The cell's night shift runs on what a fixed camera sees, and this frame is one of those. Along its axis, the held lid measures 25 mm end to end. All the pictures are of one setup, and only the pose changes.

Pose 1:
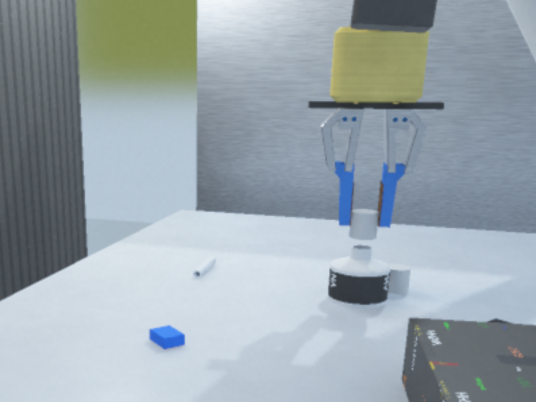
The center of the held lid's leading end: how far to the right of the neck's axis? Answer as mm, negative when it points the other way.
0.0
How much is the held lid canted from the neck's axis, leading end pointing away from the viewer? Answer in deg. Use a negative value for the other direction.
0.0
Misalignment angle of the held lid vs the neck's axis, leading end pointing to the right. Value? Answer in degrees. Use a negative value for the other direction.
0.0
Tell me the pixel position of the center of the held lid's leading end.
(362, 237)

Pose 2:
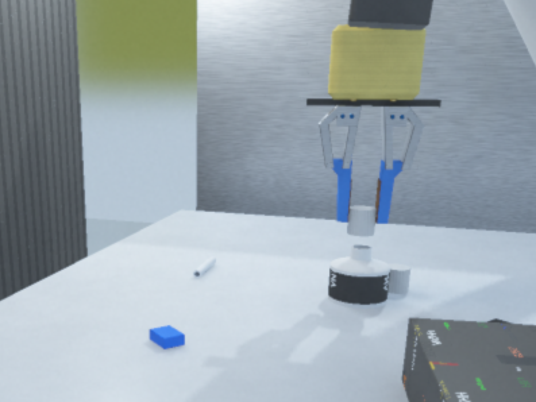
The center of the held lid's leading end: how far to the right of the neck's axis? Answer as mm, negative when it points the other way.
-2.3
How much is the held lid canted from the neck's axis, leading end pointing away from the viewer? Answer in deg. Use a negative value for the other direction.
0.0
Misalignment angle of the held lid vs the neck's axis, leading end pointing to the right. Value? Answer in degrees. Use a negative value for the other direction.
0.0
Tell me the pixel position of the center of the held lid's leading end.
(360, 233)

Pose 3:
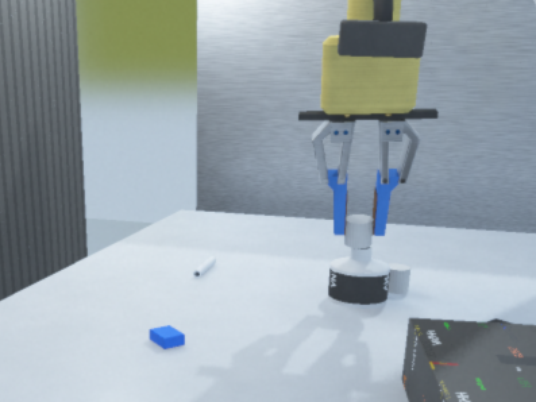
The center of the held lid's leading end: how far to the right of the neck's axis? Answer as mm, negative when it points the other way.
-3.9
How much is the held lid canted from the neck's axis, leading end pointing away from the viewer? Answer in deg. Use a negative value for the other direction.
+9.4
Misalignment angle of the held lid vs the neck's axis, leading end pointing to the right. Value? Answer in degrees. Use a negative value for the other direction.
+1.0
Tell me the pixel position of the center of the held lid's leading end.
(357, 243)

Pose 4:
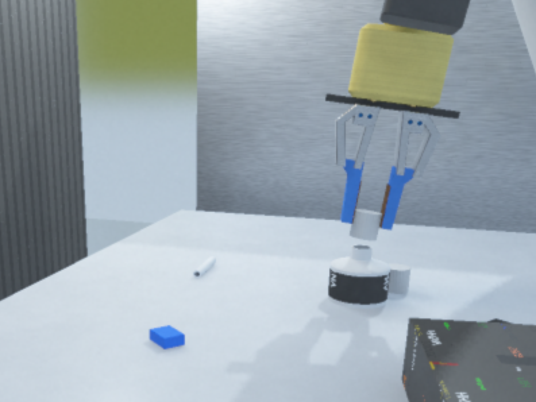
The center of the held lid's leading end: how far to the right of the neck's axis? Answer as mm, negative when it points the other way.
+0.1
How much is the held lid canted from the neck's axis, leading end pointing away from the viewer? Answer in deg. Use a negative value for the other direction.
-3.5
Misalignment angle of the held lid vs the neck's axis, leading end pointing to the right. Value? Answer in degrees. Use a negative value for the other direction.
-6.8
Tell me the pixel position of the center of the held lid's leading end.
(362, 237)

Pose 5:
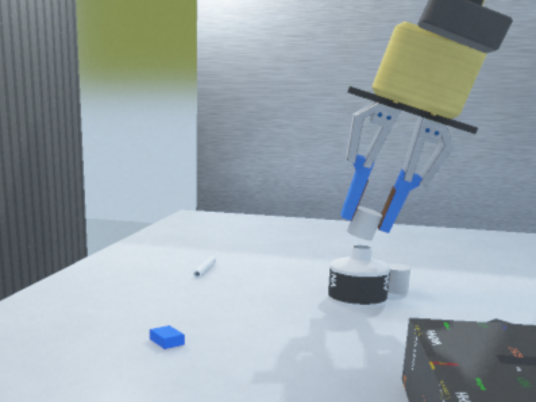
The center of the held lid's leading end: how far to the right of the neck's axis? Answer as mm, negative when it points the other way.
-3.1
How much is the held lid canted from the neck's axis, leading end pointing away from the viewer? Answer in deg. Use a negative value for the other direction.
0.0
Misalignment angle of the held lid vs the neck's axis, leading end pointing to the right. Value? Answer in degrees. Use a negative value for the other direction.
-17.0
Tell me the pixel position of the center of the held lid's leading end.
(359, 235)

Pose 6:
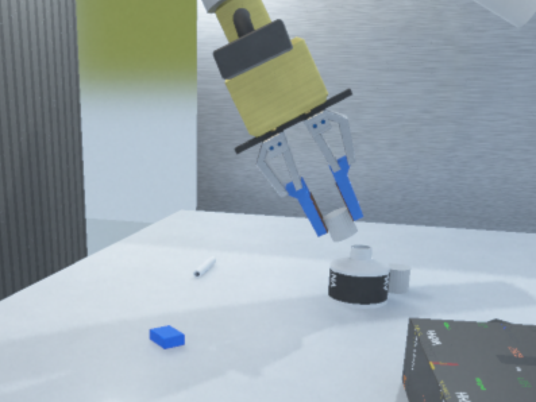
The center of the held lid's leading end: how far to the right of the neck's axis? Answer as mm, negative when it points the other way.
-16.0
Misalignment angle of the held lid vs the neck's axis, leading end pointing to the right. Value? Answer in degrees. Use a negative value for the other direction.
+27.8
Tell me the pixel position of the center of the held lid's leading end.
(345, 235)

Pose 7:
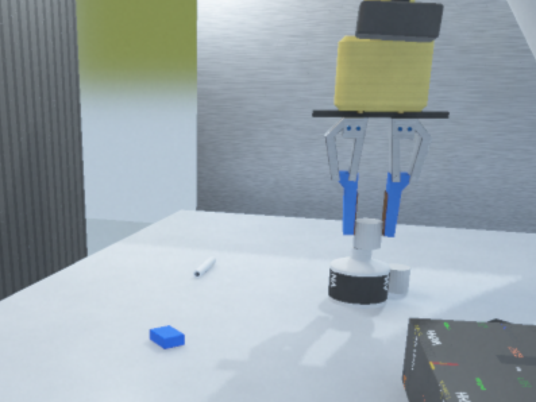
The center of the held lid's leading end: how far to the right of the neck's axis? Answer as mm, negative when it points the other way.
+4.4
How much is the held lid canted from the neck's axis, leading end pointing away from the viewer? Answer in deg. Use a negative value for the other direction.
+0.9
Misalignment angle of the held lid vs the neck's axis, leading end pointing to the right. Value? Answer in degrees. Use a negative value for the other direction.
-0.2
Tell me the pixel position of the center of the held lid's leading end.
(366, 246)

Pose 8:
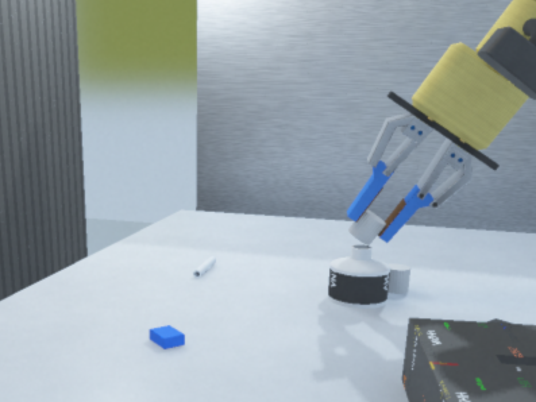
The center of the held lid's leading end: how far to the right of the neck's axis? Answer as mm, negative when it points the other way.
-3.4
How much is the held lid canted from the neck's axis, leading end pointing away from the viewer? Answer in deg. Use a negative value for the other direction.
+1.4
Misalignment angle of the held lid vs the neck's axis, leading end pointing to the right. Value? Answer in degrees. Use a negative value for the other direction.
-32.3
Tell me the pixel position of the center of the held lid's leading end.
(358, 237)
